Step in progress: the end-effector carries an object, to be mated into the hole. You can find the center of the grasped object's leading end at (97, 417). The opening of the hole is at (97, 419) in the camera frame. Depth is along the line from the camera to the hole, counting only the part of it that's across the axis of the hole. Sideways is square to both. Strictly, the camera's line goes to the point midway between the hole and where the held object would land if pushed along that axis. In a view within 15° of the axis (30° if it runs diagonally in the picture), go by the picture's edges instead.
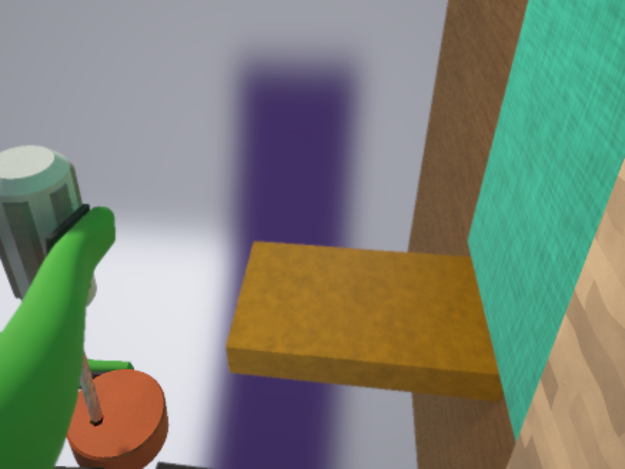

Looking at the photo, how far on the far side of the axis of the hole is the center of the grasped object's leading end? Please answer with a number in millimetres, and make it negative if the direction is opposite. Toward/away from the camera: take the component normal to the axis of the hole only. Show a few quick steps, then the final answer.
Tip at (97, 417), hole at (97, 419)
Gap along the axis ≈ 9.8 mm
Pushed straight in, it lands at (100, 430)
Its miss has a component of 11.3 px nearer to the camera
Scale that way ≈ 2.19 px/mm
Offset = 11.3 / 2.19 = 5.2 mm
Answer: -5.2

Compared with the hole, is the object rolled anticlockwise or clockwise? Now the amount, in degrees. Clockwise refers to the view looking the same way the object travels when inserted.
Unclear from this view: somewhere between 20° clockwise and 15° anticlockwise. I'd look again from closer, or from another side.

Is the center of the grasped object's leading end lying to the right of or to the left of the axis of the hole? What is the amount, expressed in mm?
Right, 0.2 mm

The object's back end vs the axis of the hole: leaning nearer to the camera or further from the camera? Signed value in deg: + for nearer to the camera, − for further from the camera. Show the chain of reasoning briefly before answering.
If it were straight, the object would be seen about 33° from end-on
It's seen about 33° from end-on
Its back end leans 33 - 33 = 0°
Answer: 0
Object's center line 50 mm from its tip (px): (72, 334)
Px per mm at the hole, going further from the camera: 2.1
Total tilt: 0°
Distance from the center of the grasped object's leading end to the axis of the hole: 5.2 mm
